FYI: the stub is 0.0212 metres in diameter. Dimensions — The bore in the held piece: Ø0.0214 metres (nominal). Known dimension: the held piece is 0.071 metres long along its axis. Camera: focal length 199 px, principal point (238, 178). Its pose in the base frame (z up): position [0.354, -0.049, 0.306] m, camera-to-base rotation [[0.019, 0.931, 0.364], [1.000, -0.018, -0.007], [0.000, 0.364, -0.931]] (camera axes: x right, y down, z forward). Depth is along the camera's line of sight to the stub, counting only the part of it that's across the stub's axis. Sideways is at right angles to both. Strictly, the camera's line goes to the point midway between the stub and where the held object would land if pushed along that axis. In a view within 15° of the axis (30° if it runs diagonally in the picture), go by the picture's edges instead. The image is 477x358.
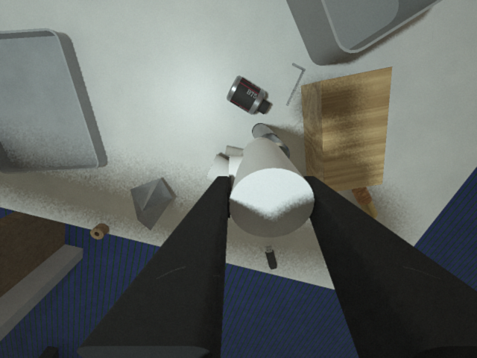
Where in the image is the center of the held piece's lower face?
(260, 154)
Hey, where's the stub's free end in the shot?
(277, 156)
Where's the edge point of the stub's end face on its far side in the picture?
(282, 164)
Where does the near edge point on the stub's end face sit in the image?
(272, 147)
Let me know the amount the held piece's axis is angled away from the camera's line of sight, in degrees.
22
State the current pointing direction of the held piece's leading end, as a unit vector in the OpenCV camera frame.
[0.02, -0.47, 0.88]
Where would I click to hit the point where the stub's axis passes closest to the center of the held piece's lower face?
(278, 156)
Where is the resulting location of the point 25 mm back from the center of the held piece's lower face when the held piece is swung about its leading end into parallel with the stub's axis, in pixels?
(264, 162)
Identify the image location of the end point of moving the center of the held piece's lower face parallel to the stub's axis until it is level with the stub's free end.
(260, 153)
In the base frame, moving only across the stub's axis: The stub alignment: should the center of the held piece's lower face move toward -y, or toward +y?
+y
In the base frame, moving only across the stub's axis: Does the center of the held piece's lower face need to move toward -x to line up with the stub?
No
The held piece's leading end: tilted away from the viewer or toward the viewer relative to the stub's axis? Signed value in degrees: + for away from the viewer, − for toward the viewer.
-5
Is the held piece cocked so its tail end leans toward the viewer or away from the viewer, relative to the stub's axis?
Away
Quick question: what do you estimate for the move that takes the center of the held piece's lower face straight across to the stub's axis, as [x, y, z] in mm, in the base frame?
[2.5, 14.5, 0.0]
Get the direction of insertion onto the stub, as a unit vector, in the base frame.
[0.00, 0.00, -1.00]
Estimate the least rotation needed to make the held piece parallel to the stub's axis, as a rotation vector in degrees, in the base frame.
[-1, -7, 0]
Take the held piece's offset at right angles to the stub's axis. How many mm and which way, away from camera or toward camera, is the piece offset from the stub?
9 mm toward the camera.
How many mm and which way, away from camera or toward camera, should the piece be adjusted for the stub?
9 mm away from the camera.
